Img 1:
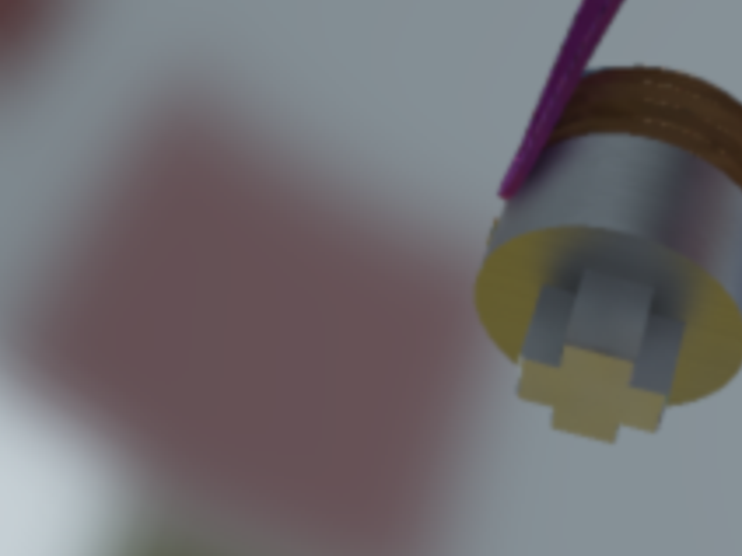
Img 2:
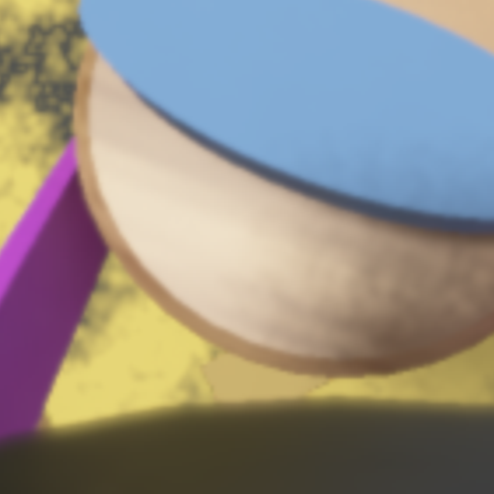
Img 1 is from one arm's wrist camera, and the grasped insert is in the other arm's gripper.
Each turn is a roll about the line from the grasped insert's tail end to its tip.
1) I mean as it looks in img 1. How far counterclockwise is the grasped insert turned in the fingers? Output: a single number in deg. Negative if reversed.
+20
